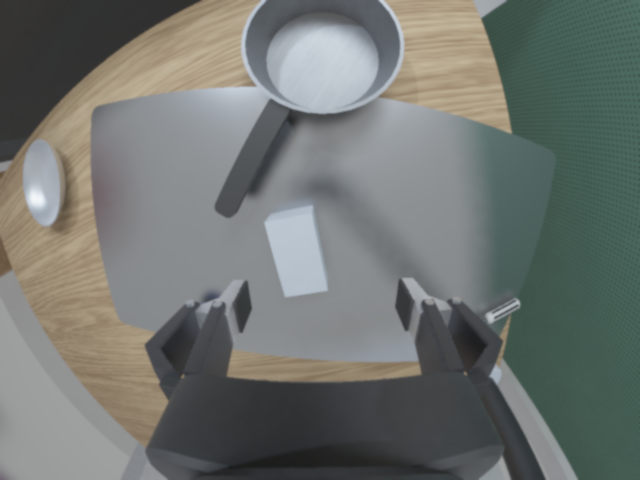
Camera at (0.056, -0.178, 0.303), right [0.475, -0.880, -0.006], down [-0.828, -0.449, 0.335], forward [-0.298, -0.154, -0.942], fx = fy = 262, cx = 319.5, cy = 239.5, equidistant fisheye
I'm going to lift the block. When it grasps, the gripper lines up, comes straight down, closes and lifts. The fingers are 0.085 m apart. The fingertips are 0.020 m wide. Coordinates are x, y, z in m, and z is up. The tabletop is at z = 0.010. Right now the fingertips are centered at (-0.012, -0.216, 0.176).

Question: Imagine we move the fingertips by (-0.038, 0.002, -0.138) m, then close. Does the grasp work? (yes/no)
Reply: yes
